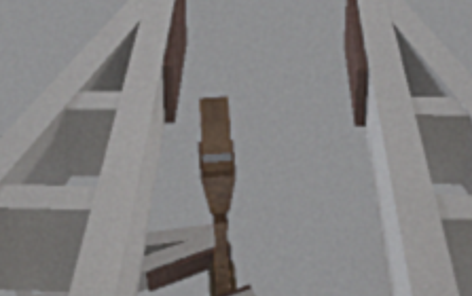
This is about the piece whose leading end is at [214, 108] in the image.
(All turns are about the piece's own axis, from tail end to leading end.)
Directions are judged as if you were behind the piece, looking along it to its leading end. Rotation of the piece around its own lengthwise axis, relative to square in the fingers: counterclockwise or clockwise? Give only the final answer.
Counterclockwise

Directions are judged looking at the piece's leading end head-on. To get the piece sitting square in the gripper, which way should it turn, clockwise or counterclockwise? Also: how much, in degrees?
19° counterclockwise
